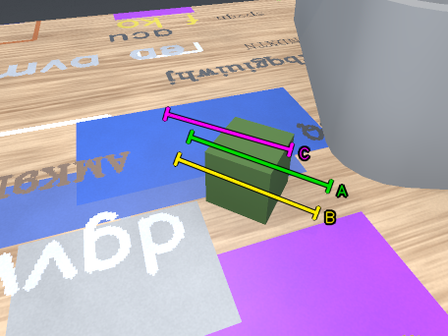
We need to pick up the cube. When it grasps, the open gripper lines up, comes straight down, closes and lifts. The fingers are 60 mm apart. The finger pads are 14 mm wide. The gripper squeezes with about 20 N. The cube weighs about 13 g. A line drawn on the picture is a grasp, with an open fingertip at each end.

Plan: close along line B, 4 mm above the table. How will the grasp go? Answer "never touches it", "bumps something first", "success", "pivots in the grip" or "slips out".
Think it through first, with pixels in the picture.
Open fingertips: (177, 159) and (316, 213)
Way in: clear.
The fingers overlap it by 20 mm from their tips.
Width at the pads: 24 mm
Once gripped, the pads press on it head-on.
Weight: about 13 g
Center of mass: (249, 168), 2 mm horizontally from the middle of where it's gripped
The pads can hold that.
Answer: success
